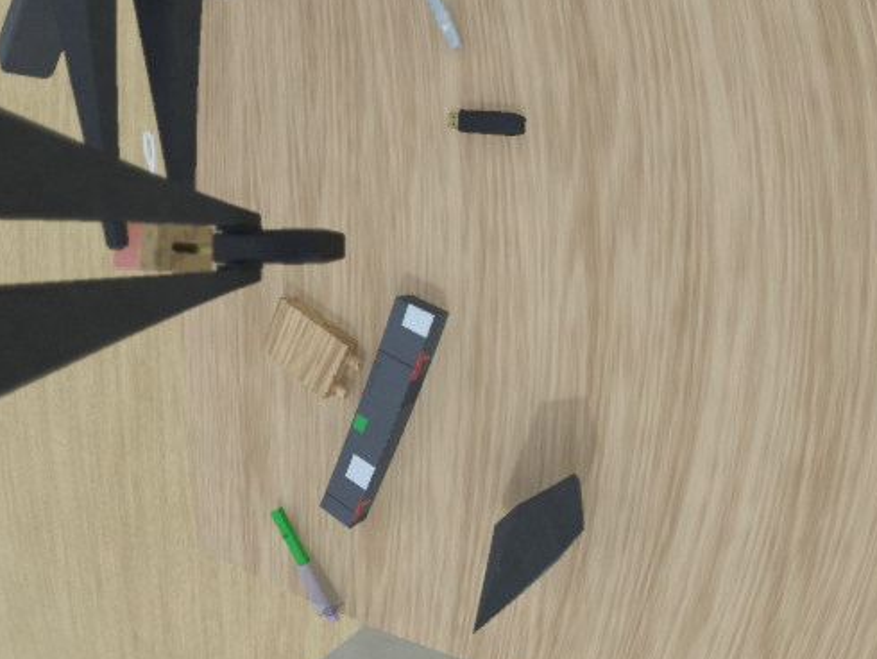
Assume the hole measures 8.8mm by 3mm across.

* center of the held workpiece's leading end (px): (212,248)
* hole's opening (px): (185,248)
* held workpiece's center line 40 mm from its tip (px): (326,246)
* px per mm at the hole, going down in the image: 3.8
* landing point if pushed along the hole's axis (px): (197,248)
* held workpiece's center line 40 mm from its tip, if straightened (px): (326,246)
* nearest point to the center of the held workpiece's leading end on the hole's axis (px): (199,247)
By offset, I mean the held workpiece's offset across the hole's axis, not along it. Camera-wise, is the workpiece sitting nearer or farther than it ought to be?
farther
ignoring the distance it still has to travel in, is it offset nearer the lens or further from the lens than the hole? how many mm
further from the lens, 4 mm
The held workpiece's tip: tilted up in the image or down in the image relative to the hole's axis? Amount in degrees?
0°
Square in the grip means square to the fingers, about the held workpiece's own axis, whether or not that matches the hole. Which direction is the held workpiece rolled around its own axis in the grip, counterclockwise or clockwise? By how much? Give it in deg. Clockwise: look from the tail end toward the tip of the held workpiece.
clockwise, 1°
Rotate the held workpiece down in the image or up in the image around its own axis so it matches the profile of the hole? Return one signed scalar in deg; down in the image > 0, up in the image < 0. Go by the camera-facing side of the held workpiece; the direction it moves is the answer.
-4
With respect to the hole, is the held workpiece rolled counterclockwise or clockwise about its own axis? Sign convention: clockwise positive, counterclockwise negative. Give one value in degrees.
-4
